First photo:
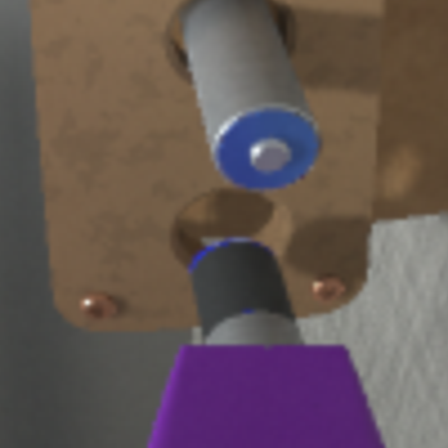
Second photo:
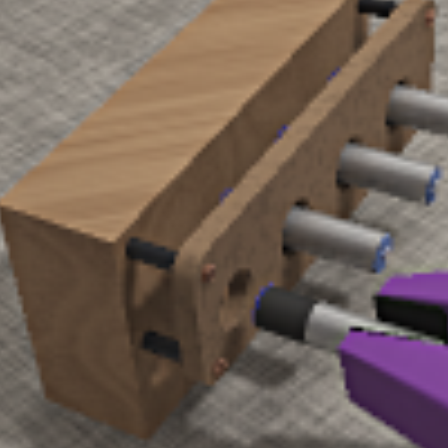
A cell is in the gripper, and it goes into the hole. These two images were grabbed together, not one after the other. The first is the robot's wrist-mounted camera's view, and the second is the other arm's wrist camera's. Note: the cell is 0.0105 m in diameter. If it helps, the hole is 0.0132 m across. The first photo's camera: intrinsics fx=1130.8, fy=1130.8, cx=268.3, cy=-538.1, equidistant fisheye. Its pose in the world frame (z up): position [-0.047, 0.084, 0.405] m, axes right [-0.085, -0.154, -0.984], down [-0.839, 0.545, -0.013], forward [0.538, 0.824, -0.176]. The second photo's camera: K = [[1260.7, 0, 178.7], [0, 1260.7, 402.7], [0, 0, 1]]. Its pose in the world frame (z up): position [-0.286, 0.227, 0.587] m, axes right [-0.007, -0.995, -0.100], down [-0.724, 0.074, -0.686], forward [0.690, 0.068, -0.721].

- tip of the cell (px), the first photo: [234, 269]
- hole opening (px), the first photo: [231, 234]
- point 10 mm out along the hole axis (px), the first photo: [244, 283]
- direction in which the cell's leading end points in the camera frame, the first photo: [-0.17, 0.01, 0.98]
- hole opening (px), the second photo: [236, 299]
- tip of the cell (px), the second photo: [262, 306]
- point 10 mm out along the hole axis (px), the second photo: [273, 312]
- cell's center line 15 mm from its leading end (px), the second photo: [320, 325]
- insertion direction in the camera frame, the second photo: [-0.84, -0.33, 0.43]
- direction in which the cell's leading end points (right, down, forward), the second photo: [-0.84, -0.33, 0.43]
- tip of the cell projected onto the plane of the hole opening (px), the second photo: [236, 297]
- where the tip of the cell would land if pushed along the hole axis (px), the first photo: [225, 234]
